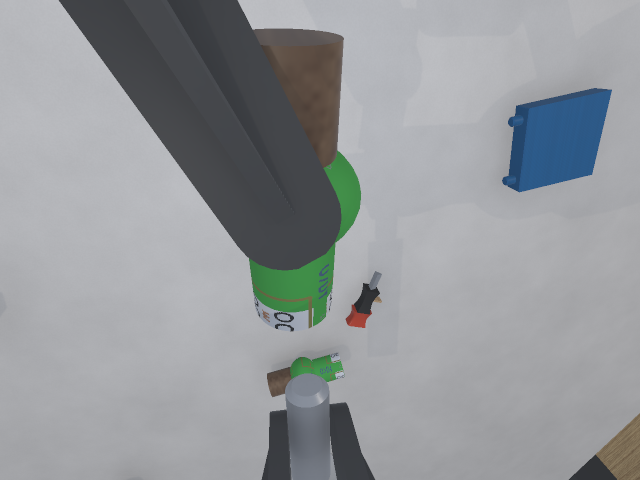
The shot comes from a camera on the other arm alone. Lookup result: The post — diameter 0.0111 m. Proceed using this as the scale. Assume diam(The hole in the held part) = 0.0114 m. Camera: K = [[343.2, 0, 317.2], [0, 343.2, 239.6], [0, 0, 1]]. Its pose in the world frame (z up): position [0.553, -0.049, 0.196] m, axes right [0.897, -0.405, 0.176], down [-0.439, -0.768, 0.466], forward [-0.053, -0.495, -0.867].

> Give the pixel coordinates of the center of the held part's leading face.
(293, 301)

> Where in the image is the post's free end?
(306, 384)

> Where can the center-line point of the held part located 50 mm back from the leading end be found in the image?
(286, 83)

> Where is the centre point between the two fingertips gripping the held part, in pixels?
(302, 225)

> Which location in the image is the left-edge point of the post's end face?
(291, 385)

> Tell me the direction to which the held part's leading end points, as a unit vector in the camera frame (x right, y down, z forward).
[-0.02, 0.79, 0.61]

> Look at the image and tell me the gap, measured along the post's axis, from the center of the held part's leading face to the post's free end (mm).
20.1 mm

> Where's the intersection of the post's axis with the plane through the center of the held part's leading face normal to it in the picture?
(303, 315)

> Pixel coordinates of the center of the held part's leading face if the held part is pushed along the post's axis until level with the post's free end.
(297, 366)

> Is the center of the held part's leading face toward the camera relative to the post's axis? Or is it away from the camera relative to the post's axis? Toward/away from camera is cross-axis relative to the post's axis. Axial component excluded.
away

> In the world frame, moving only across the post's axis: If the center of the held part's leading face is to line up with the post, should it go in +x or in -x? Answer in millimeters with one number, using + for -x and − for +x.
-1.8

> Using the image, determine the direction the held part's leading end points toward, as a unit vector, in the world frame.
[-0.40, -0.90, -0.16]

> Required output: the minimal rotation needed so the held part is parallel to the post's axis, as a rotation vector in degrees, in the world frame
[-15, 7, 0]

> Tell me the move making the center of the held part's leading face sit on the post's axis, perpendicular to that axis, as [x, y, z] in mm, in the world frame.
[1.8, 0.2, 6.9]

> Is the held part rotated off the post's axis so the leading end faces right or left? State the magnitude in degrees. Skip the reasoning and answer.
left, 1 degree

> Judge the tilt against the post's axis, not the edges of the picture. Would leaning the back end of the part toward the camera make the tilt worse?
Yes

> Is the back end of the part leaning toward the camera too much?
Yes
